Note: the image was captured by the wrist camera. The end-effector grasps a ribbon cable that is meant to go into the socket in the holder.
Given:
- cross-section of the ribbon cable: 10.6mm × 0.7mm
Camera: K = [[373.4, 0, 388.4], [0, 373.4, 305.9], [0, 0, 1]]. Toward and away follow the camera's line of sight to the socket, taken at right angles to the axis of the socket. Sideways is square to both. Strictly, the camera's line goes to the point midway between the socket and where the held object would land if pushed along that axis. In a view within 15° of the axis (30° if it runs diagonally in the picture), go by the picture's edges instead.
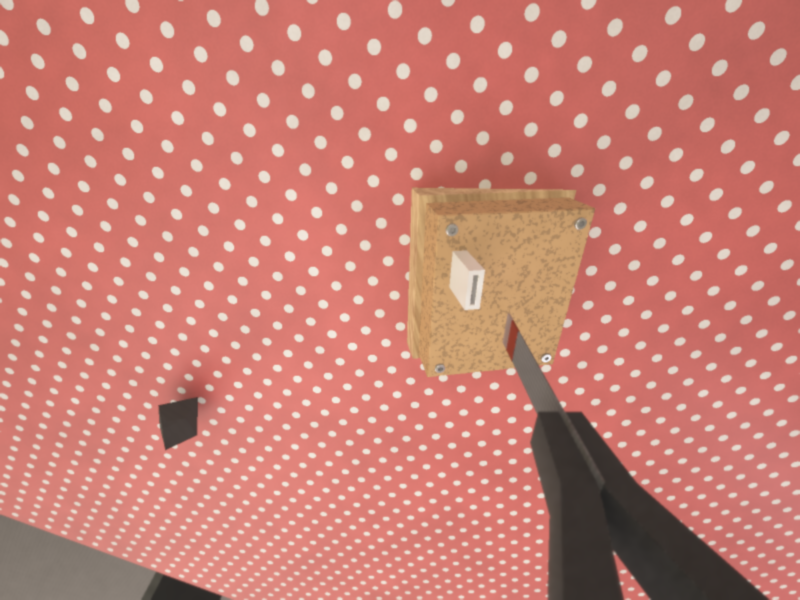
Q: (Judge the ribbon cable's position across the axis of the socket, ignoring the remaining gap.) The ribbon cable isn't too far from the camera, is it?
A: Yes, it is.
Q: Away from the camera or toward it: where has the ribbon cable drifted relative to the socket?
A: Away from it
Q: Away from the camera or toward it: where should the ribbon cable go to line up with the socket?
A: Toward it
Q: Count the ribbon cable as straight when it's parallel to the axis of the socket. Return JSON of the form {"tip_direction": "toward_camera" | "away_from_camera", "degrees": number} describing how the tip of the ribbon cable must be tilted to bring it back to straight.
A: {"tip_direction": "toward_camera", "degrees": 6.1}
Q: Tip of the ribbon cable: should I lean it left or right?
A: Left.
